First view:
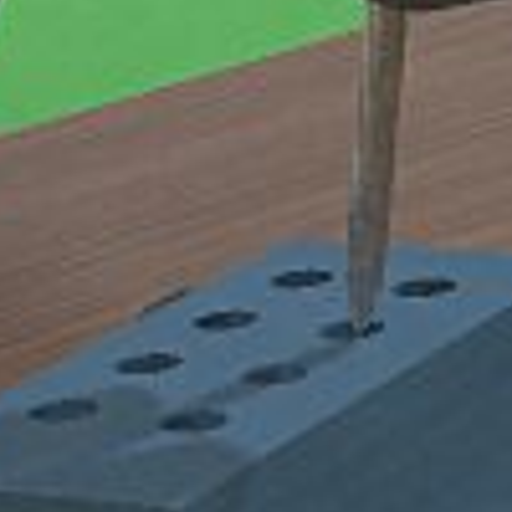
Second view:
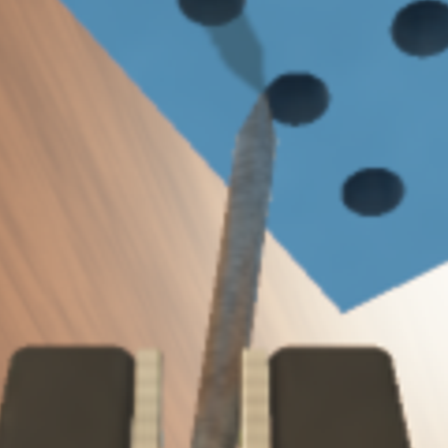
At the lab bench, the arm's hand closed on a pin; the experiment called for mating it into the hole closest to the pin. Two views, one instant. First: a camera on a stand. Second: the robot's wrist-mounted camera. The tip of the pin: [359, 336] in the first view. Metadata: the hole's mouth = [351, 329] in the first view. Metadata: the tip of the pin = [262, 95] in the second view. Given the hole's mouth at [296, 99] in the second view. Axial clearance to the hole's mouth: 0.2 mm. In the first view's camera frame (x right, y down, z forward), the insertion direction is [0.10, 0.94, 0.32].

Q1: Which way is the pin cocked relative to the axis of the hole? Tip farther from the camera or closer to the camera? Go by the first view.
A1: farther

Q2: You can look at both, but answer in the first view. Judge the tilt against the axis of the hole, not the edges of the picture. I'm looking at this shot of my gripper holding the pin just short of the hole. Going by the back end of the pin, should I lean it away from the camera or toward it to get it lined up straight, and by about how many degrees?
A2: Away from the camera, 3°

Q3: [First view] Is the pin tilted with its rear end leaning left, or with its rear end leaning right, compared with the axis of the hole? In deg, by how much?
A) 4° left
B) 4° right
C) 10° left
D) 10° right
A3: D

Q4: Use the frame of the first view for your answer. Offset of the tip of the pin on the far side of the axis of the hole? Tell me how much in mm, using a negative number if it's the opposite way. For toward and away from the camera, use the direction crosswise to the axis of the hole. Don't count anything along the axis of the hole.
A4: -2.8
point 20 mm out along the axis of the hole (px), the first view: [327, 92]
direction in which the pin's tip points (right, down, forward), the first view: [-0.08, 0.92, 0.37]
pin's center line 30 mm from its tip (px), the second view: [221, 392]
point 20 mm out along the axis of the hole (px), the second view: [305, 265]
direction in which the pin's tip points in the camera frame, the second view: [0.12, -0.82, 0.56]
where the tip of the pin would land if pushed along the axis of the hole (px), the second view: [262, 94]
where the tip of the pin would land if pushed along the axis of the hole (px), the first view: [359, 338]

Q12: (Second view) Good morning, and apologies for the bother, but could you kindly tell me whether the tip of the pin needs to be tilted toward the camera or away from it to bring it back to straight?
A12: Away
